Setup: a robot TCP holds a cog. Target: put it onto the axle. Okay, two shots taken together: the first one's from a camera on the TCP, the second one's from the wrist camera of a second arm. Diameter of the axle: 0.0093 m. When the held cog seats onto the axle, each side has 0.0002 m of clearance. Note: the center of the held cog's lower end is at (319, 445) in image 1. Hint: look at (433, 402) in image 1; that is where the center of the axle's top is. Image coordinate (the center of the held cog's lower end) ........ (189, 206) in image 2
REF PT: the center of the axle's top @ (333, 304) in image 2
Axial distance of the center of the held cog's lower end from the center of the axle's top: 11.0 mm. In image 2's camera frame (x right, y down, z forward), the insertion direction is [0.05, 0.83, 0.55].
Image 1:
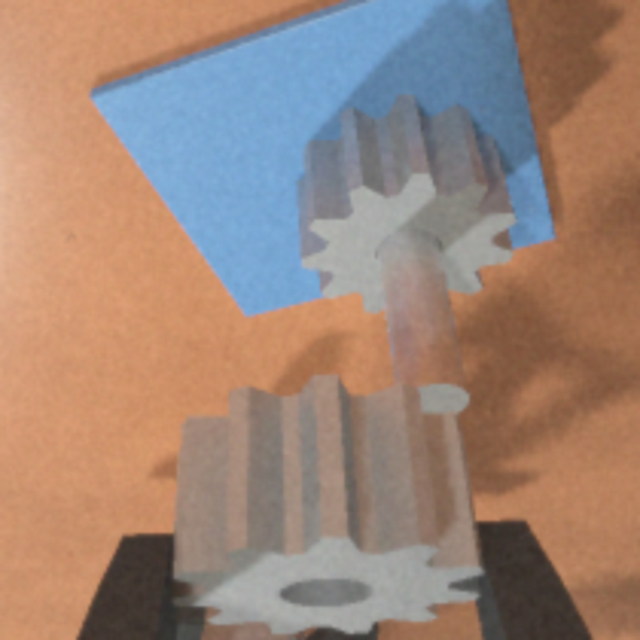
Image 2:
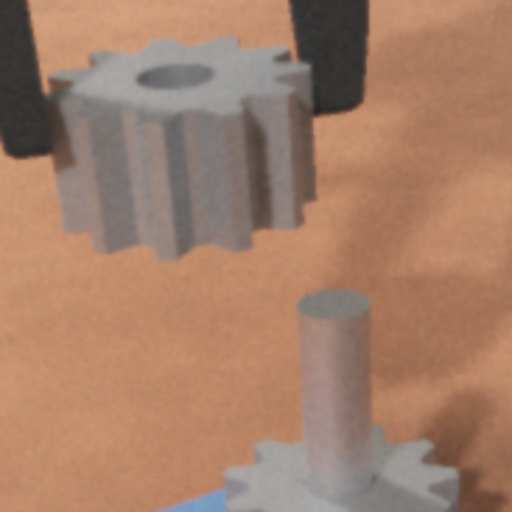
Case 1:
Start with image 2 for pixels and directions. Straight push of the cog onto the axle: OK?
Not yet. Swing the cog's tail end 2° away from the camera, pivoting on its leading end. Move the cog 17.3 mm right and 7.7 mm towards the camera. Then slide it straight on.
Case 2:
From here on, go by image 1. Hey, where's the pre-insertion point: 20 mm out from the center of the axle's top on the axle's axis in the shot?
(458, 552)
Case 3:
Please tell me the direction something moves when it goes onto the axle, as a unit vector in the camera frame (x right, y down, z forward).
[-0.03, -0.78, 0.63]
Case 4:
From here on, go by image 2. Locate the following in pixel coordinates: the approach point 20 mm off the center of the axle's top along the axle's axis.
(327, 147)
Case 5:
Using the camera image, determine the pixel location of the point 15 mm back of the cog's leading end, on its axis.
(177, 88)
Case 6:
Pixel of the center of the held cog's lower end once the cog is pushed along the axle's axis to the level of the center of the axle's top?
(196, 288)
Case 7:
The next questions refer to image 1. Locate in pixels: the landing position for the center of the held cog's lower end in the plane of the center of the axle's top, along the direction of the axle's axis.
(313, 363)
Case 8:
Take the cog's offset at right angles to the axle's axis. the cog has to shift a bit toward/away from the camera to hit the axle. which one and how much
away, 12.4 mm
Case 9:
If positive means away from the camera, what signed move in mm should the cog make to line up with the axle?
+12.4 mm
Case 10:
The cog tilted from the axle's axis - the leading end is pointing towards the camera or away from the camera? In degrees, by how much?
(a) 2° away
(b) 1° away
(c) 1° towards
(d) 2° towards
d
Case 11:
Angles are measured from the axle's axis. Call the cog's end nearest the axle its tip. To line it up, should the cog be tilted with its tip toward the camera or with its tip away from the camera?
Tilt it 2° with its tip away from the camera.
